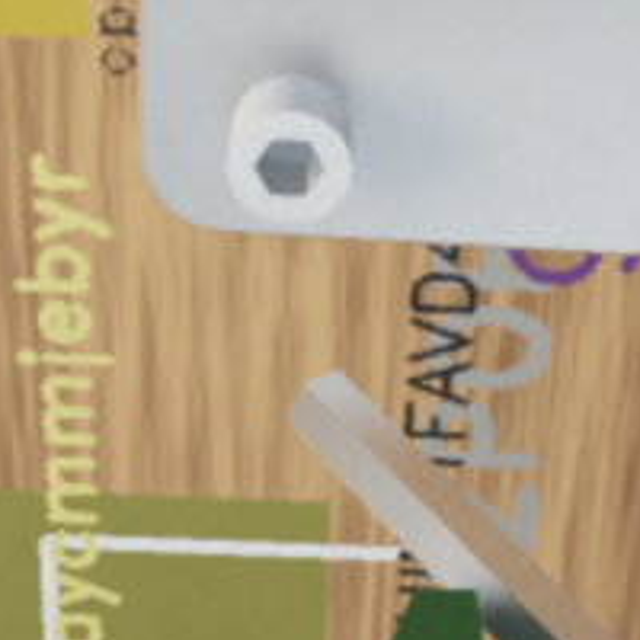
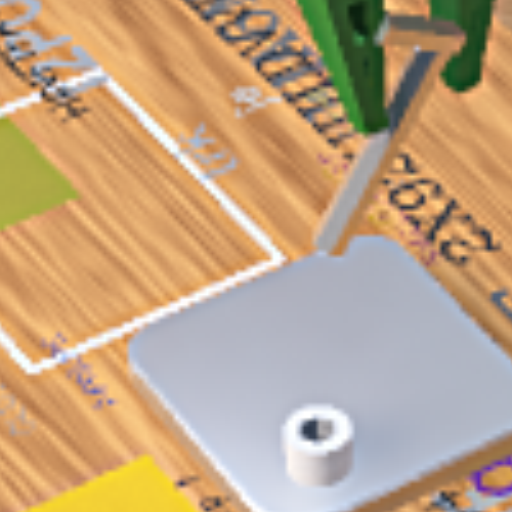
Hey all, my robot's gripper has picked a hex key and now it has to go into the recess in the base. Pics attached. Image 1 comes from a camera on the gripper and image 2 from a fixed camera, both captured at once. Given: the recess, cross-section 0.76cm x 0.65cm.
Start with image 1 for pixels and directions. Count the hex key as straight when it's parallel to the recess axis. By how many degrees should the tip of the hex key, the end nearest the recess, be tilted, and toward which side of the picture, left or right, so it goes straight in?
32° to the right
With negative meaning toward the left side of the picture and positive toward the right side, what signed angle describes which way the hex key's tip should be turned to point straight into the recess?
+32°
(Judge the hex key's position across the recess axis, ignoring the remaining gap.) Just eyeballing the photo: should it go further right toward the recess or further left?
It should go further left.
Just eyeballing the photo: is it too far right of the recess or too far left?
It's too far right.
